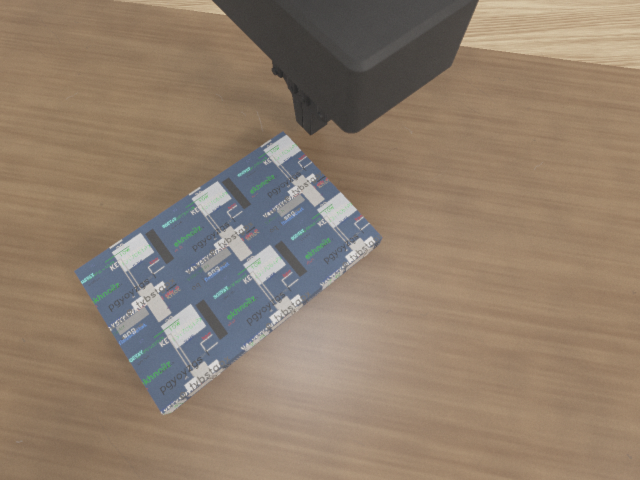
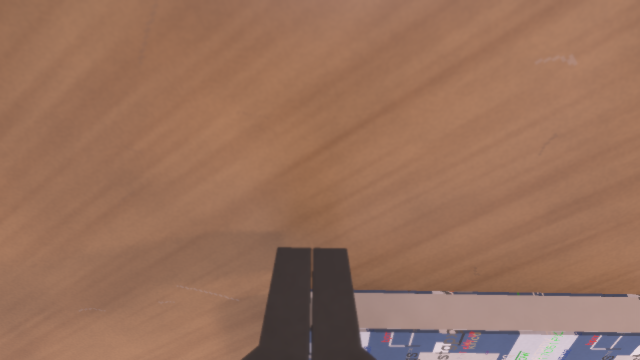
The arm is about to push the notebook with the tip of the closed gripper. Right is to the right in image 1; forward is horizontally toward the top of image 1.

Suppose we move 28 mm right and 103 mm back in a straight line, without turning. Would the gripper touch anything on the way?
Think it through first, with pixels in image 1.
Path of the gripper's tip: (311, 122) to (361, 277)
Height above the table: 8 mm to 8 mm
After 33 mm, a finger hits the notebook at (325, 177).
Answer: Yes.
